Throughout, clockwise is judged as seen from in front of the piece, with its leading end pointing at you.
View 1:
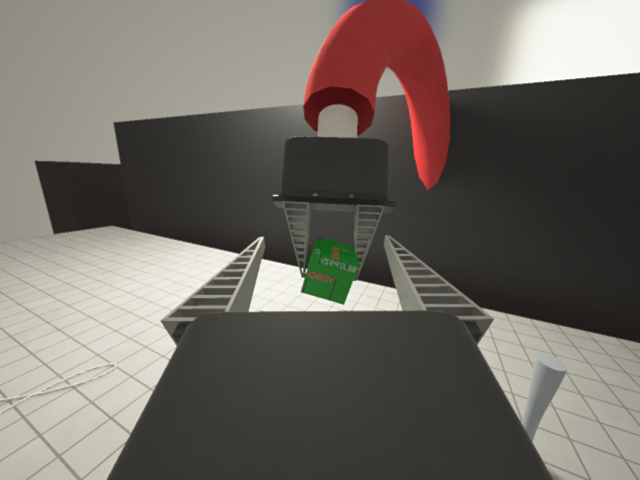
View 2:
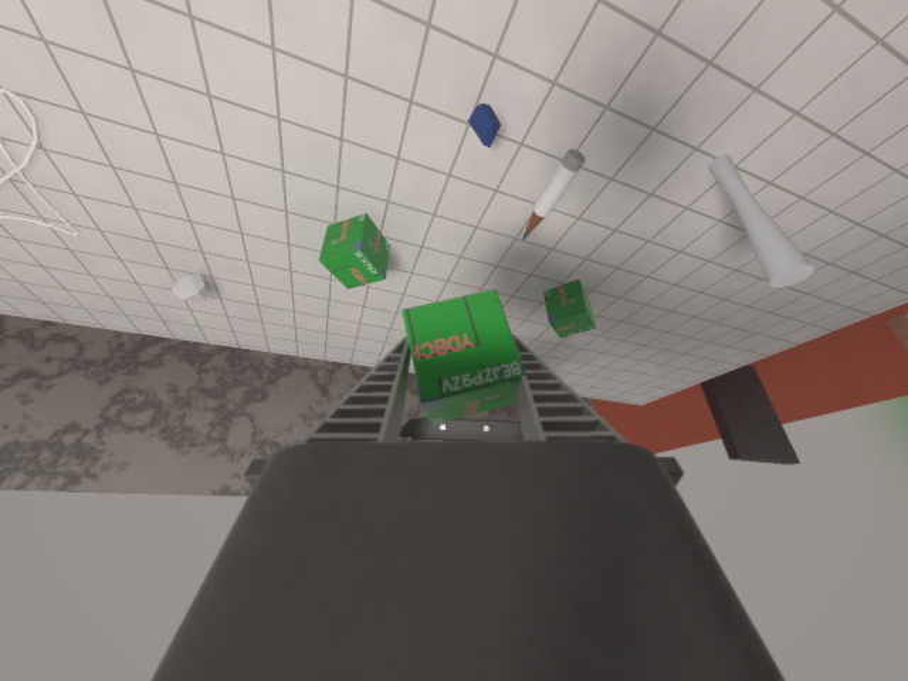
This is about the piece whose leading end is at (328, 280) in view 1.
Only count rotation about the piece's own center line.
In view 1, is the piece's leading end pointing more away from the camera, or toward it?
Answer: Toward
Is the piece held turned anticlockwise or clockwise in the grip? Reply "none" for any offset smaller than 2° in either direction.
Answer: Clockwise
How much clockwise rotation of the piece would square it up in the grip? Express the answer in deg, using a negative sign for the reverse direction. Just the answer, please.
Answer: -14
